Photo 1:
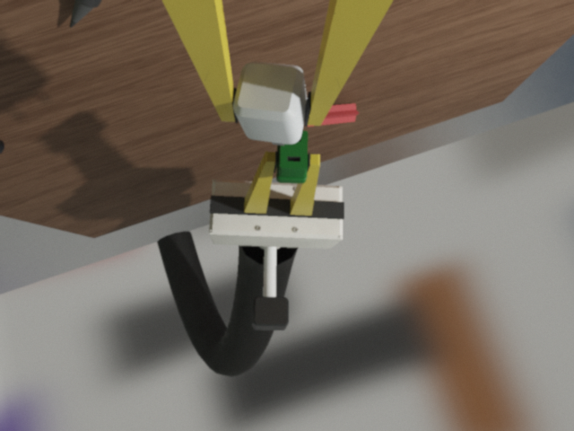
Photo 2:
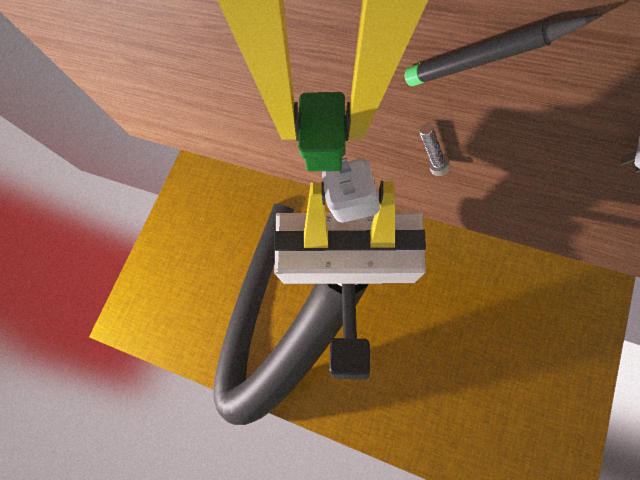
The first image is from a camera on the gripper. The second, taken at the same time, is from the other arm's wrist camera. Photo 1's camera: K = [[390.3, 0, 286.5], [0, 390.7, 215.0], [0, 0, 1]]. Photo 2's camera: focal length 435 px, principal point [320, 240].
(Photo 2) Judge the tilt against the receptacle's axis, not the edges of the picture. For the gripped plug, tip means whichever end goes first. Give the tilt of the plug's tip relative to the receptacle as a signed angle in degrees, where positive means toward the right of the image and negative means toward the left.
-10°
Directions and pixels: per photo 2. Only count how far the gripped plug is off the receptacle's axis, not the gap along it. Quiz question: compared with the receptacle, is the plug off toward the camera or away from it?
Toward it
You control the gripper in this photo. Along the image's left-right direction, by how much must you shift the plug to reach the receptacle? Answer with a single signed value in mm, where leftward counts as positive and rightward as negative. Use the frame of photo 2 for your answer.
+8.5 mm
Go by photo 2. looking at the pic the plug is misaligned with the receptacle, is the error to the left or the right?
to the right
